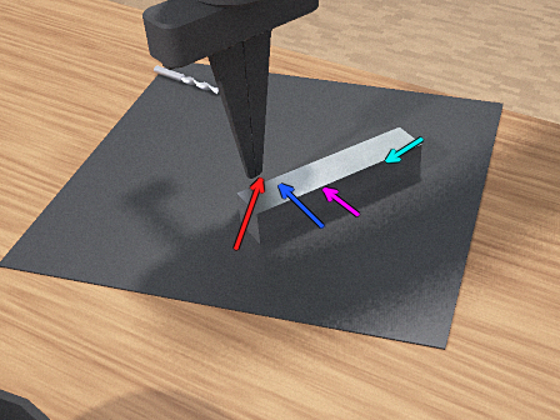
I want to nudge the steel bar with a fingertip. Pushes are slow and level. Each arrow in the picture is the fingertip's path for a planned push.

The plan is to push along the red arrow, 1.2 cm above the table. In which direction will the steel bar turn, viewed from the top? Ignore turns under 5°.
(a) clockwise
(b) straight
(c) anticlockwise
a
